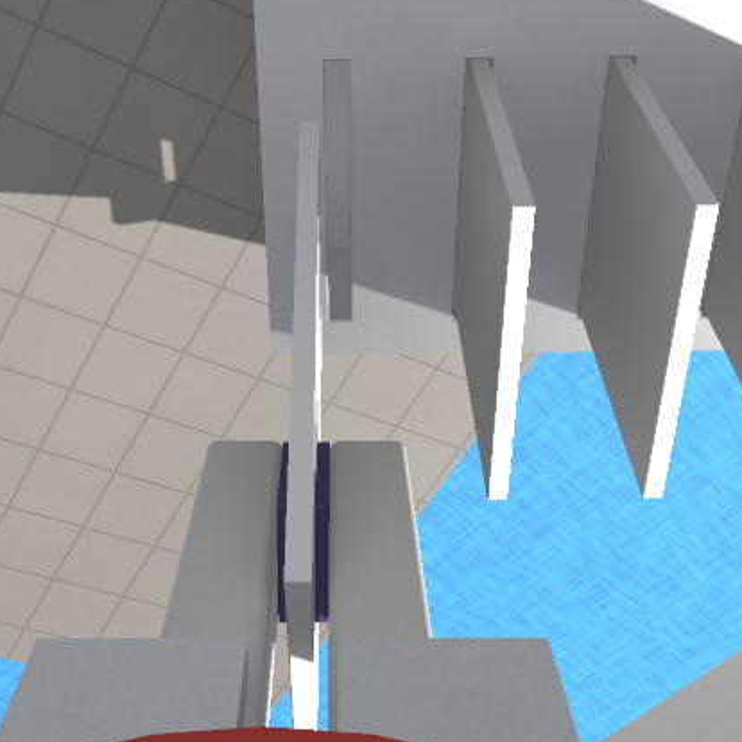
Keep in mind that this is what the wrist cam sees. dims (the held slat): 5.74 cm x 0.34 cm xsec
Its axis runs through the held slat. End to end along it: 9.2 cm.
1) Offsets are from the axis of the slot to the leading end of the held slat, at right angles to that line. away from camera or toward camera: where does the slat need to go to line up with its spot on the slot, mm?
toward camera, 5.2 mm

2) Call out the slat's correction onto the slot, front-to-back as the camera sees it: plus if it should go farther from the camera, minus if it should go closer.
-5.2 mm

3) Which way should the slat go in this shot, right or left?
It should go right.

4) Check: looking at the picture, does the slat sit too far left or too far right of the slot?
Too far left

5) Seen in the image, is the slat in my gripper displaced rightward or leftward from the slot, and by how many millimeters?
Leftward, 5.2 mm

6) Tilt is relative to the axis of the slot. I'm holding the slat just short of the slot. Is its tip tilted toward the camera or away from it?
Toward the camera.
